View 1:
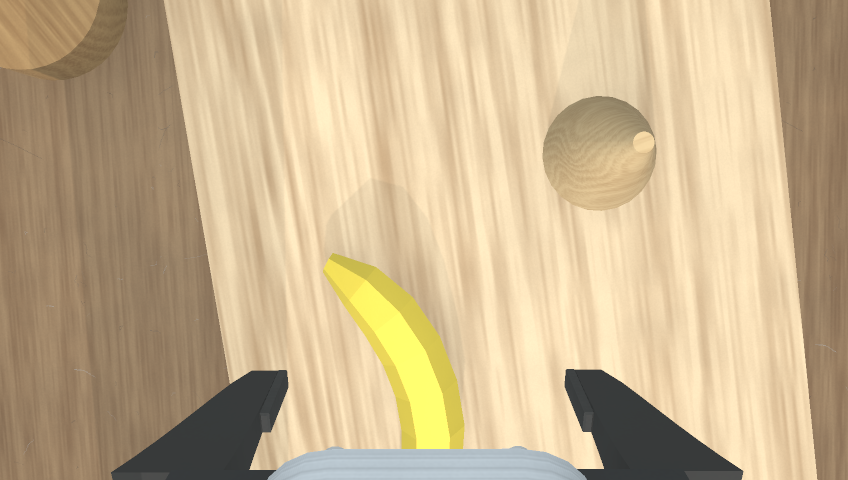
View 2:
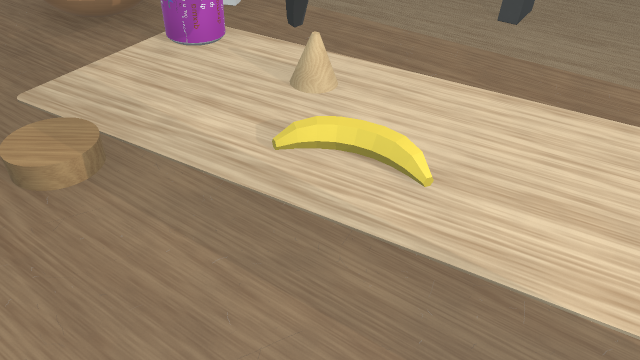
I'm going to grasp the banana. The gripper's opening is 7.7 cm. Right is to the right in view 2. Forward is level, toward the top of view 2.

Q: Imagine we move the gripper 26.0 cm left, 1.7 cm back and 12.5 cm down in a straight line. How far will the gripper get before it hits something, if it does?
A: About 20.7 cm
